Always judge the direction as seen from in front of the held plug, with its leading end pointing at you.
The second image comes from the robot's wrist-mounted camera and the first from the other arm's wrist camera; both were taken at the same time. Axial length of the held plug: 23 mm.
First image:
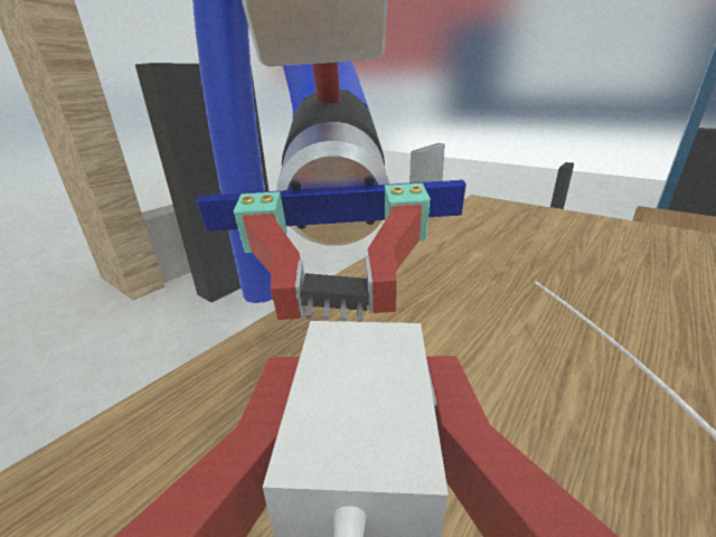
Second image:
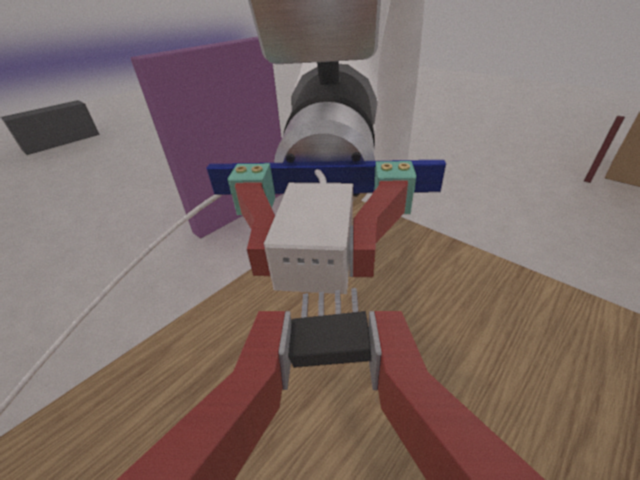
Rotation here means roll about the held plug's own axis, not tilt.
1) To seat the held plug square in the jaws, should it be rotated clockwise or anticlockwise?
anticlockwise
